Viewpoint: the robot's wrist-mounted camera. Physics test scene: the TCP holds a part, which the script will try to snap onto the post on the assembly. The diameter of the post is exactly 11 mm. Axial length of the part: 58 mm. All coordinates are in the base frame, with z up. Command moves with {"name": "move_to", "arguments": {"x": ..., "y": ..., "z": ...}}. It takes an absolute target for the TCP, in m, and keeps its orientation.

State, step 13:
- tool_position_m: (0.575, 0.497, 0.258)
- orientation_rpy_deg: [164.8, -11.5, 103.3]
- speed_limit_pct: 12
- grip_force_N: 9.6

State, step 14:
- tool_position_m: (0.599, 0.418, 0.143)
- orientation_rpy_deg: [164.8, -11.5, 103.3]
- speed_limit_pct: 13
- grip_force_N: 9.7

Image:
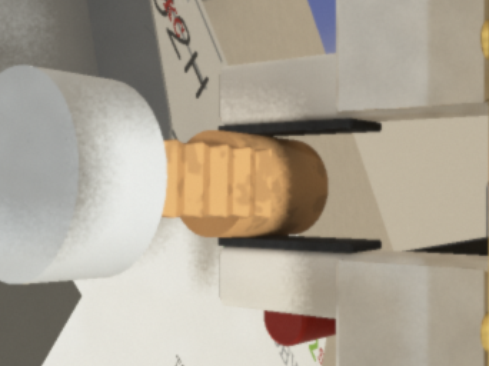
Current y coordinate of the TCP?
0.418 m
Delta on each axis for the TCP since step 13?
(0.024, -0.079, -0.115)
